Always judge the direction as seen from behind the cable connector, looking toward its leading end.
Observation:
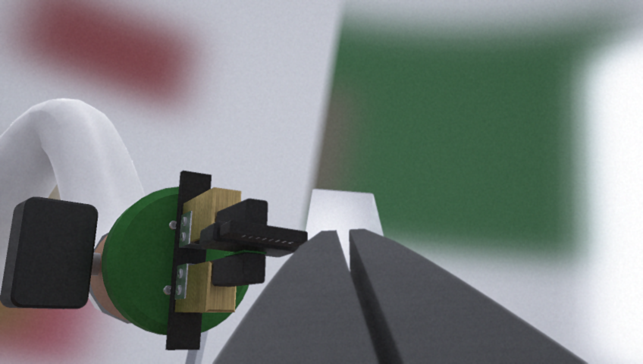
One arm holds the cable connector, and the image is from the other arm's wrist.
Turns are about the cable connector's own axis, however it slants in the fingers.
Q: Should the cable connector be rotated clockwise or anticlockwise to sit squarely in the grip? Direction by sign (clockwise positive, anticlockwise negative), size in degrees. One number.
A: 3
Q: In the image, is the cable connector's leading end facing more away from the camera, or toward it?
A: toward
